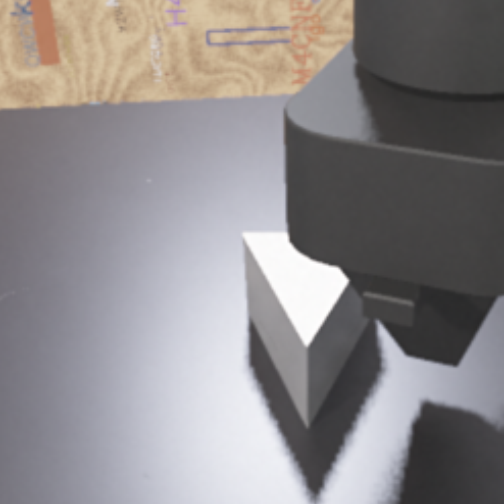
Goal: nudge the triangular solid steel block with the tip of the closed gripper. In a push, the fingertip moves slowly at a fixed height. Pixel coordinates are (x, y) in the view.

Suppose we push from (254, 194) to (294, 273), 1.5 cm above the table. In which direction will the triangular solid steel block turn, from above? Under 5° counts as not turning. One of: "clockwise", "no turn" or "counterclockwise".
no turn
